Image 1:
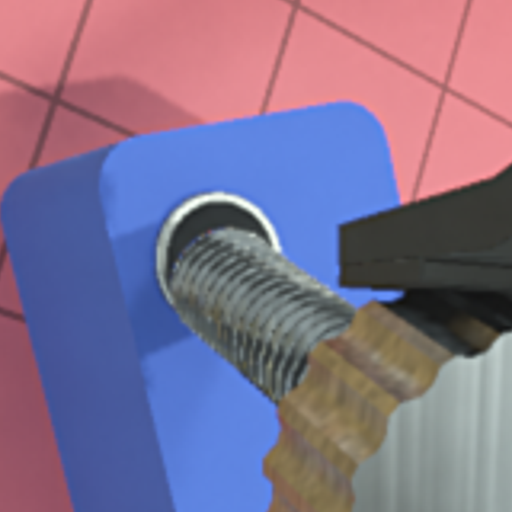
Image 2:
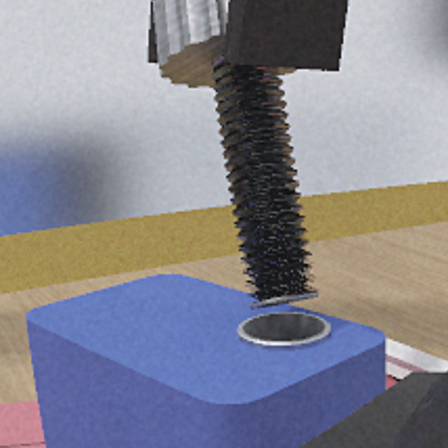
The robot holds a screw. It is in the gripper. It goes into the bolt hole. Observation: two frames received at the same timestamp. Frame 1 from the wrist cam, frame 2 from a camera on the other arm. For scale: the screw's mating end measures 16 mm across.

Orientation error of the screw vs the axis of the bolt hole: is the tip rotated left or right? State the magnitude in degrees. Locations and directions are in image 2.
right, 10°

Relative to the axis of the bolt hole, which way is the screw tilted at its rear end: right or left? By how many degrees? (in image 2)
left, 10°
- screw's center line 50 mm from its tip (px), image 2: (247, 78)
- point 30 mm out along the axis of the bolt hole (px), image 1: (332, 248)
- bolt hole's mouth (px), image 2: (284, 326)

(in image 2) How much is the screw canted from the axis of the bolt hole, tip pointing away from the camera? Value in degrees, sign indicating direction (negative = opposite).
-19
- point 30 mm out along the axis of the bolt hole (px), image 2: (281, 184)
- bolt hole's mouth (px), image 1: (222, 260)
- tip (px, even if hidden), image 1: (221, 280)
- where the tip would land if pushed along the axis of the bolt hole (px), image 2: (285, 320)
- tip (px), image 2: (284, 303)
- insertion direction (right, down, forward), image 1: [-0.58, 0.00, 0.81]

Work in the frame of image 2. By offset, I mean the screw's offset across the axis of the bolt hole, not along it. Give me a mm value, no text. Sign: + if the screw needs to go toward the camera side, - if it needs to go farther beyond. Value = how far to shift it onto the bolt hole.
3.7
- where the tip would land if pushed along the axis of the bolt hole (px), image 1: (208, 281)

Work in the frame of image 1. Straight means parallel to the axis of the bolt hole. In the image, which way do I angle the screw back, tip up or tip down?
Tip down

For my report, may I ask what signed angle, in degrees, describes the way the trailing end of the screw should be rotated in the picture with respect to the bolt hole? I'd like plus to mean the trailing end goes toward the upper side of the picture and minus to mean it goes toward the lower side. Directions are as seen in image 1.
+21°

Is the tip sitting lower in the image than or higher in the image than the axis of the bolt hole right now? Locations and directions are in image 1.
lower

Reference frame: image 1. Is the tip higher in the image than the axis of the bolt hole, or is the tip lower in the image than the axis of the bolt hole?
lower

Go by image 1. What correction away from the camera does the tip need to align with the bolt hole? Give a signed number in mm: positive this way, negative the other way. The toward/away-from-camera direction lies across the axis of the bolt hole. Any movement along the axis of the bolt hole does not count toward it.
2.6

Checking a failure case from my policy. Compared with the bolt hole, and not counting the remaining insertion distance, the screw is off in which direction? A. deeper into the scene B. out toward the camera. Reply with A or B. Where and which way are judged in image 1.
B
